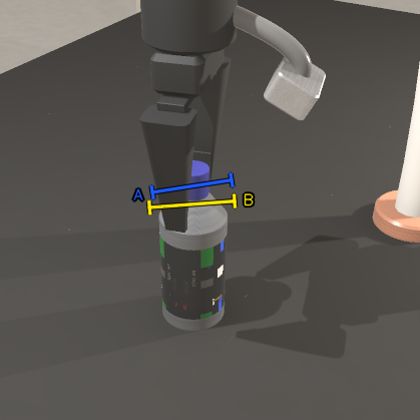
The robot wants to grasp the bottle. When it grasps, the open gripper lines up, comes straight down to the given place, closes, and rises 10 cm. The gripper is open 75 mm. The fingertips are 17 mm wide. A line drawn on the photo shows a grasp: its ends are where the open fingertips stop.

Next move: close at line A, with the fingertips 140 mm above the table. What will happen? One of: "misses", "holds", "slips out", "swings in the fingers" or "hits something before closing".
holds
